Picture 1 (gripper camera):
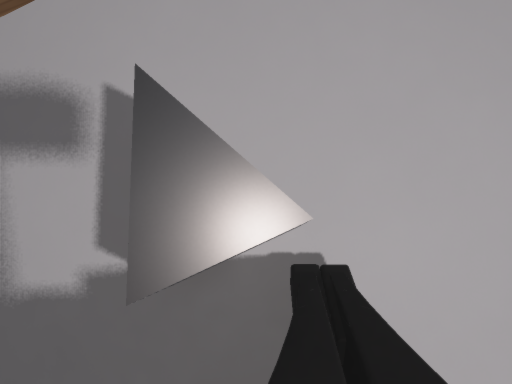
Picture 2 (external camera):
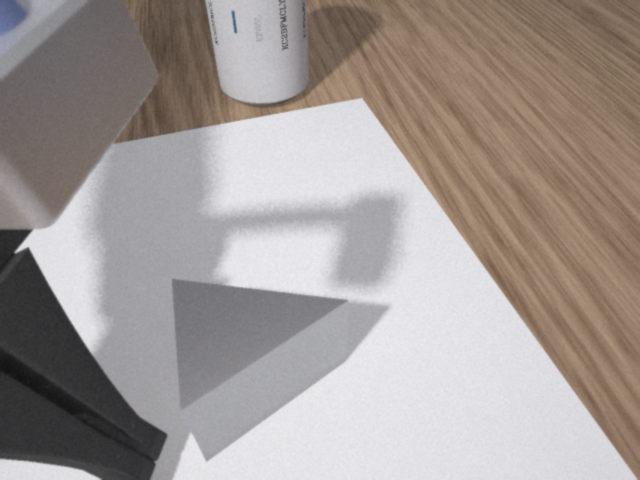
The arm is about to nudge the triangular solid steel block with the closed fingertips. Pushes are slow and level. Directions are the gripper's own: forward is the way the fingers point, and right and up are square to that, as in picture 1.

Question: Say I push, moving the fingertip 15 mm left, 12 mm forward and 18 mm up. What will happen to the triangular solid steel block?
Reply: It slides, and turns counterclockwise by about 15° (seen from above).
